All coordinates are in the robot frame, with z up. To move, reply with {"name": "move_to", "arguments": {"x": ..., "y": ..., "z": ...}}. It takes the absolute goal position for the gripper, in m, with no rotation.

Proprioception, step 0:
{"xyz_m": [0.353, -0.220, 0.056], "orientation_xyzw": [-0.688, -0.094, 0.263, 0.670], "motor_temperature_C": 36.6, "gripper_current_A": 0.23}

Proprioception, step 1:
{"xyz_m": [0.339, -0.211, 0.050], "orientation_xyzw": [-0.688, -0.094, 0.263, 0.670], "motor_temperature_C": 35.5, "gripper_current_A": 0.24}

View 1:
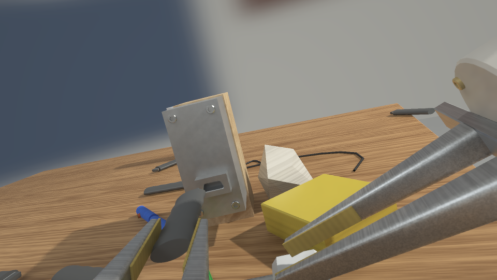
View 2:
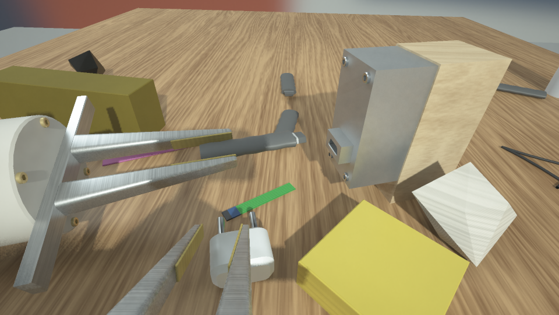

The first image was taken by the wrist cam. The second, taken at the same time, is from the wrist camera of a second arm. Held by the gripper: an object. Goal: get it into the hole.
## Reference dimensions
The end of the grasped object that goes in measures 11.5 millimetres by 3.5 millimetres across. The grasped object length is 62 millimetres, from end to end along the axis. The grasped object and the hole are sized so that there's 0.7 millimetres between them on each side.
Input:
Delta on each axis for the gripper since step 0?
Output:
[-0.014, 0.009, -0.006]

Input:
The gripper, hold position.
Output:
{"name": "move_to", "arguments": {"x": 0.339, "y": -0.211, "z": 0.050}}

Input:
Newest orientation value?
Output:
[-0.688, -0.094, 0.263, 0.670]
